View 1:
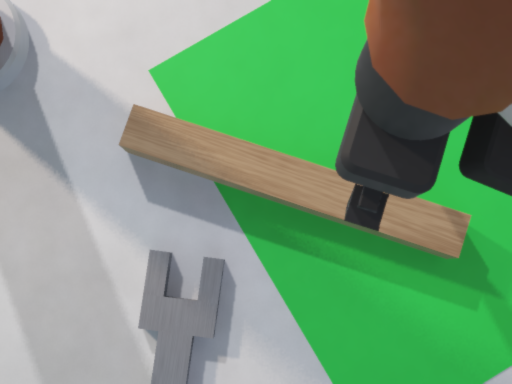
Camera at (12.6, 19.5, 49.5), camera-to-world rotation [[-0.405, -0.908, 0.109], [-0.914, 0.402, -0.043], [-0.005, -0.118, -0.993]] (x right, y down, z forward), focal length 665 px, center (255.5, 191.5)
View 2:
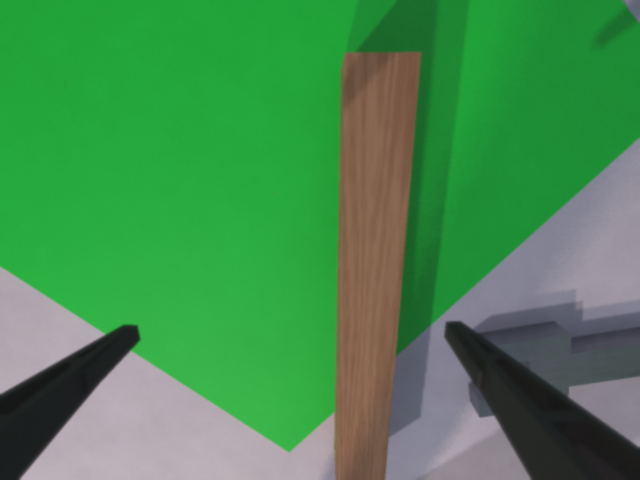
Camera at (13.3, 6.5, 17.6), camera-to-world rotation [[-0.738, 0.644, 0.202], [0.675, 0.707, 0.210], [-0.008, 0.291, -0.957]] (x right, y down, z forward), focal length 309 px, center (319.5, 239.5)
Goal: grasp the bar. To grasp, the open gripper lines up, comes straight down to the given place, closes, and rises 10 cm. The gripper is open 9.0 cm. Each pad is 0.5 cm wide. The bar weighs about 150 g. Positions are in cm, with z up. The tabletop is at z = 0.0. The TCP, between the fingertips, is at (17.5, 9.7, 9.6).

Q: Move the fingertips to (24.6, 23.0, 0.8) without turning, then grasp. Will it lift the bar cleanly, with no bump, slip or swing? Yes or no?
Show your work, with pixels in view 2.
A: Open fingertips: (297, 439) and (425, 438)
Their height above the table: 0.8 cm
Way in: clear.
The fingers overlap it by 2.3 cm from their tips.
Width at the pads: 3.0 cm
Once gripped, the pads press on it head-on.
Weight: about 150 g
Center of mass: (365, 306), 10.9 cm horizontally from the middle of where it's gripped
The pads can hold that.
Answer: Yes

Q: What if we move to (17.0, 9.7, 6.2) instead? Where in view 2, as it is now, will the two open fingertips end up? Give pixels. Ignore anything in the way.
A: (196, 275) and (423, 272)
